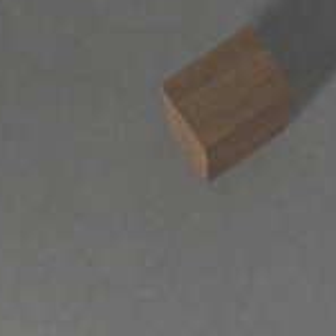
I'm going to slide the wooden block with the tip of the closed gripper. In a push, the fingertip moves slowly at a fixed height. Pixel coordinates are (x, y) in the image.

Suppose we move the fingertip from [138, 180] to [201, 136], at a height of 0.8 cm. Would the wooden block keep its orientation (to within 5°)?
Yes.
